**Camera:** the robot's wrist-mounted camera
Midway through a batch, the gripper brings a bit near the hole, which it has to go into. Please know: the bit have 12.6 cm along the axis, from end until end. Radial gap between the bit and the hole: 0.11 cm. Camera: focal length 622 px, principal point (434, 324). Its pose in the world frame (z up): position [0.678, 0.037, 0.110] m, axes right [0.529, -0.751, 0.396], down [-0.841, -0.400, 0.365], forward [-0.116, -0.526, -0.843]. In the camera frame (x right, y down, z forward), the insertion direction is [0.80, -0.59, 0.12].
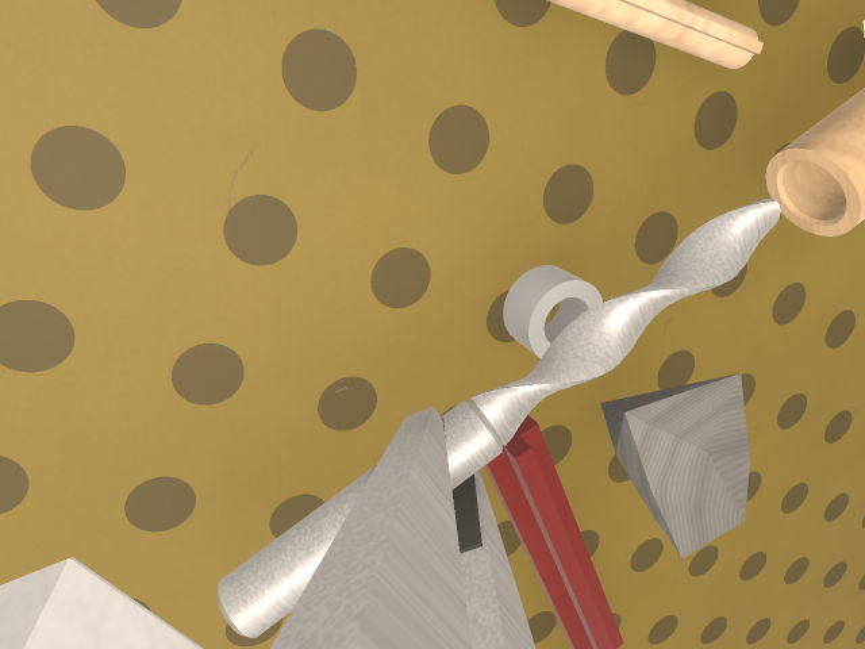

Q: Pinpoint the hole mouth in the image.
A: (810, 193)
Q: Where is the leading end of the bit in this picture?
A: (764, 216)
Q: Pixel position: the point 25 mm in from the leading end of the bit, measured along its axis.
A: (668, 287)
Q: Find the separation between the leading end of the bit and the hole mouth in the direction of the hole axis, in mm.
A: 12.3
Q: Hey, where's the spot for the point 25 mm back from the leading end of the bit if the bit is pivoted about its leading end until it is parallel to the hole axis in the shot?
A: (670, 288)
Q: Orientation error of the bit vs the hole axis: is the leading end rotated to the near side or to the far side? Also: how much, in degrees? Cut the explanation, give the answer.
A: 0.9 degrees to the near side
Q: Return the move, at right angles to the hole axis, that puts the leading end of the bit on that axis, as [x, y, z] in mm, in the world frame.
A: [-1.2, -2.6, -0.3]
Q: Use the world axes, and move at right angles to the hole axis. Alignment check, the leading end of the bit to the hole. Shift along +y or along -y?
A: -y
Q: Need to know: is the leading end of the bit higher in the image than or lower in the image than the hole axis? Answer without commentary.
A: higher
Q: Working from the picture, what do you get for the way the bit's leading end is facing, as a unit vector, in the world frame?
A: [0.90, -0.43, 0.02]
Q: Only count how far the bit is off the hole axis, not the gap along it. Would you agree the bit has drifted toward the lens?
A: Yes
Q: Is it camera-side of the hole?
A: Yes.
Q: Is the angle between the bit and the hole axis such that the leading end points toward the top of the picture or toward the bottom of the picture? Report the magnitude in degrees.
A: 0.8 degrees down
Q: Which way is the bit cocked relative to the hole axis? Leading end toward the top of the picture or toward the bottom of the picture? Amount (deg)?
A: 0.8 degrees down
